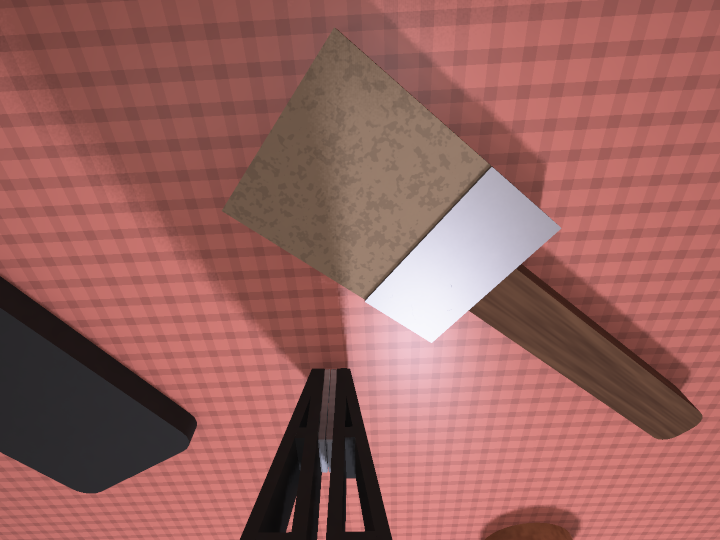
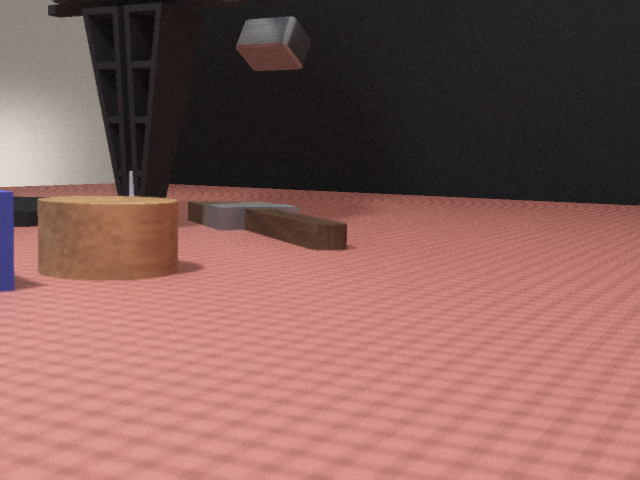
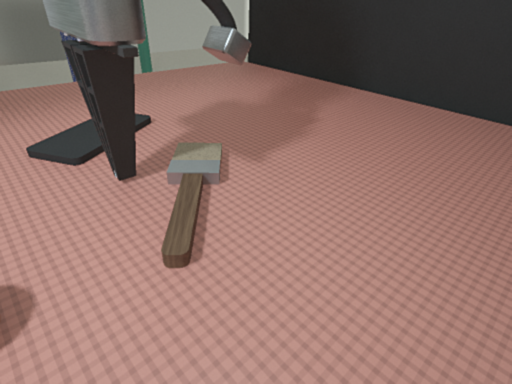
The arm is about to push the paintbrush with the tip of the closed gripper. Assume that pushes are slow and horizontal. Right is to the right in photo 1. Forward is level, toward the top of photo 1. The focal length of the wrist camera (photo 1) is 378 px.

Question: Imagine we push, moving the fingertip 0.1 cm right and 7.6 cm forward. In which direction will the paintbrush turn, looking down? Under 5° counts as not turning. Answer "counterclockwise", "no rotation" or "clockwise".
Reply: clockwise

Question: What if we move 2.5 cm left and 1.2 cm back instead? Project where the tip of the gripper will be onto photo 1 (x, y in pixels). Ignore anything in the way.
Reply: [266, 406]

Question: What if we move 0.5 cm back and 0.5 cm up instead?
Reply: [331, 405]
